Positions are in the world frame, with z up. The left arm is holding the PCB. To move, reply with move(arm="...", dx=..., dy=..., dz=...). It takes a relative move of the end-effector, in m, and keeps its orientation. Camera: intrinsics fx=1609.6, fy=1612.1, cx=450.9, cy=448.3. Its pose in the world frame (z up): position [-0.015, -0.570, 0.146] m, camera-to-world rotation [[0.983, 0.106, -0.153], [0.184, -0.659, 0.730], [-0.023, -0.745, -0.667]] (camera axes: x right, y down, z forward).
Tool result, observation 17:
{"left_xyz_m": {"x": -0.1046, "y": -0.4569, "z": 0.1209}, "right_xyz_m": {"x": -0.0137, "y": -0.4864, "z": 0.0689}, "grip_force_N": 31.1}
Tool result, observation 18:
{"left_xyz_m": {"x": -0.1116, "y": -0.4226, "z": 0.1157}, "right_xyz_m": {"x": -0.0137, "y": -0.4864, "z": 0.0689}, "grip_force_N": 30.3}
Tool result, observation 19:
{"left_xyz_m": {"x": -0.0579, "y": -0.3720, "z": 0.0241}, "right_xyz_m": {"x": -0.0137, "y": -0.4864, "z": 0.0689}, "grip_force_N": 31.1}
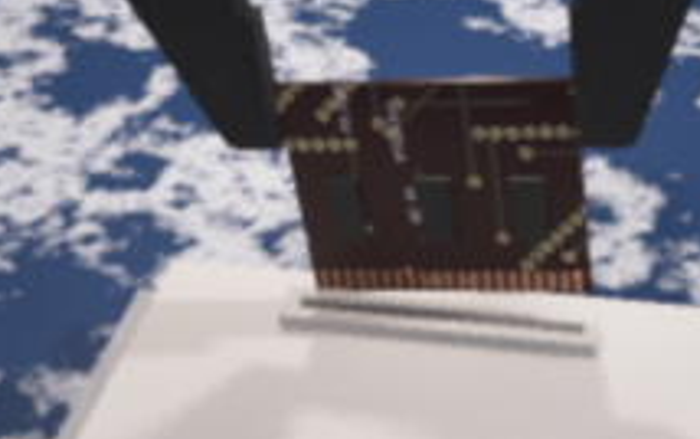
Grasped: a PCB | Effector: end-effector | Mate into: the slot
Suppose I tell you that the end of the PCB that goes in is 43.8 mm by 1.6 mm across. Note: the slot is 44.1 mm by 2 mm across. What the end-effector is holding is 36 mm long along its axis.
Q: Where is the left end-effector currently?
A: {"x": -0.0579, "y": -0.3720, "z": 0.0241}
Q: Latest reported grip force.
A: 31.1 N
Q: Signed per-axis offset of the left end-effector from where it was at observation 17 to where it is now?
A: {"x": 0.0467, "y": 0.0849, "z": -0.0968}
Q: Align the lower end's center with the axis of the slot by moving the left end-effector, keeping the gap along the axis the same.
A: move(arm="left", dx=-0.0014, dy=-0.0033, dz=0.0000)
